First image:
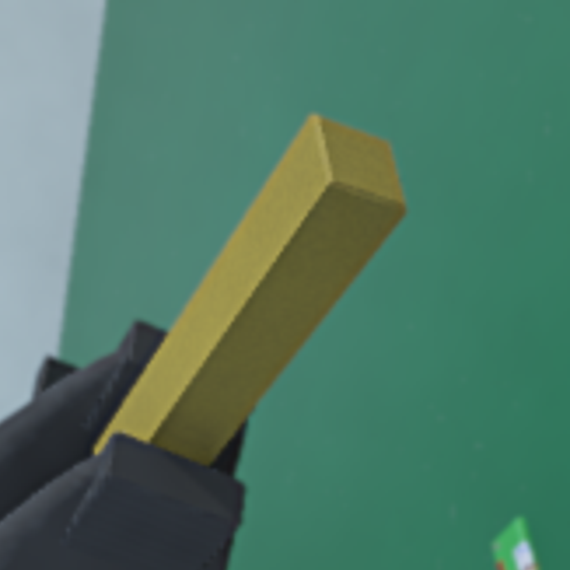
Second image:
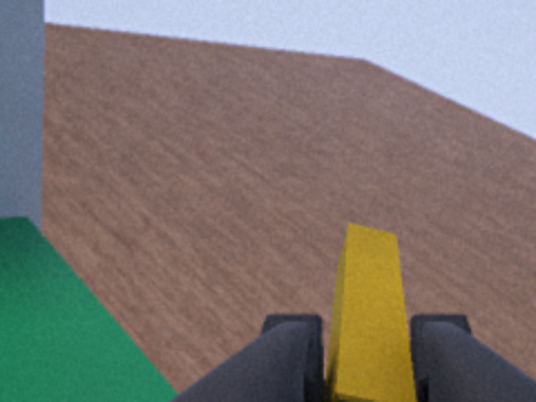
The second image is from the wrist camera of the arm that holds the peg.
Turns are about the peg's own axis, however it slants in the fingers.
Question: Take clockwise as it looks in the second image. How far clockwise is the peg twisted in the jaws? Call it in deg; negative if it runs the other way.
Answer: 14.7
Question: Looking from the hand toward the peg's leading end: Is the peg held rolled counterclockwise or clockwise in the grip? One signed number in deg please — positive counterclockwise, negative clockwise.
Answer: -14.7
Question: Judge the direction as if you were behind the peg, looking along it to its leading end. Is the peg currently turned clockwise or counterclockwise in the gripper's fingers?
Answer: clockwise
